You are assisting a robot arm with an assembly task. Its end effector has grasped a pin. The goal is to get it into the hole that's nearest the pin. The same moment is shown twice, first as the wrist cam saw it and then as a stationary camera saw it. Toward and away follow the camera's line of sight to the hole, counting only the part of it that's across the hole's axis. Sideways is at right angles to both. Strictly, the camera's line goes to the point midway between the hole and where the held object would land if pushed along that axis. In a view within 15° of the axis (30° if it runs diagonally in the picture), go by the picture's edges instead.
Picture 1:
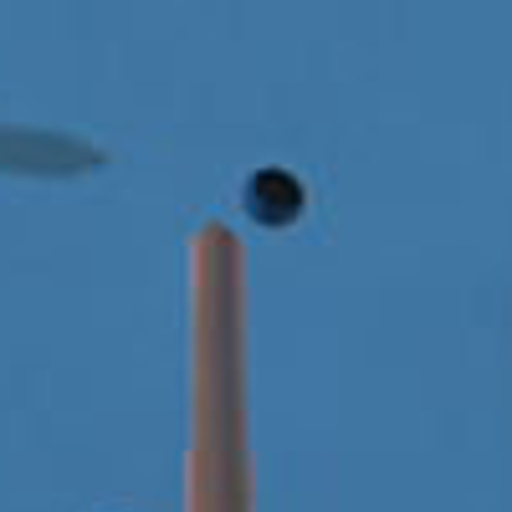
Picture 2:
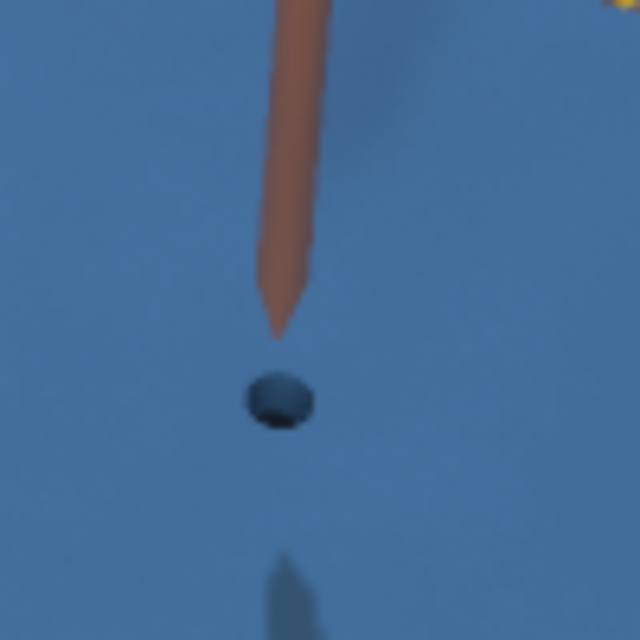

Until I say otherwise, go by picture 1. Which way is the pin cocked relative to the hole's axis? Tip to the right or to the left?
left
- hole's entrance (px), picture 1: (273, 198)
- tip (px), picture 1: (214, 223)
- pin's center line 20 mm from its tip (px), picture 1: (216, 336)
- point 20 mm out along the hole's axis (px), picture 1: (222, 298)
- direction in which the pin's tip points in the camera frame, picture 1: [-0.02, -0.44, 0.90]
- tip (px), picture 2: (277, 337)
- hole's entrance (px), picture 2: (279, 400)
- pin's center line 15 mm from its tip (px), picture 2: (291, 156)
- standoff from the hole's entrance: 1.02 cm
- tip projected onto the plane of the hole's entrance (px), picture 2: (263, 432)
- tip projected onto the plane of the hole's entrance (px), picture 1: (240, 175)
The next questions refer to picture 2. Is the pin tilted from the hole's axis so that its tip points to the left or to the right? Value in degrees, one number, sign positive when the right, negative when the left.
2.8
